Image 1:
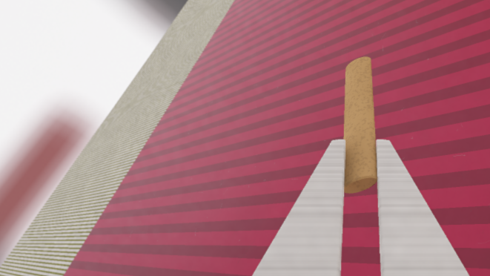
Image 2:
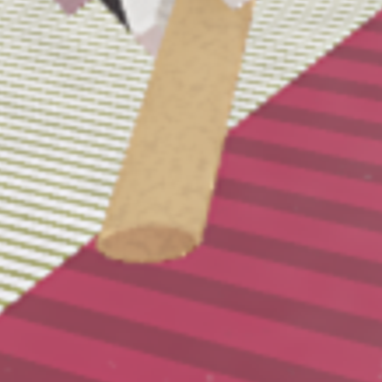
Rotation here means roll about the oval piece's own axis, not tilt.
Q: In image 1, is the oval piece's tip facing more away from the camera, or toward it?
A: Away
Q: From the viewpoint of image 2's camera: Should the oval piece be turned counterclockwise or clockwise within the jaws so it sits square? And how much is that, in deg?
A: 30° counterclockwise
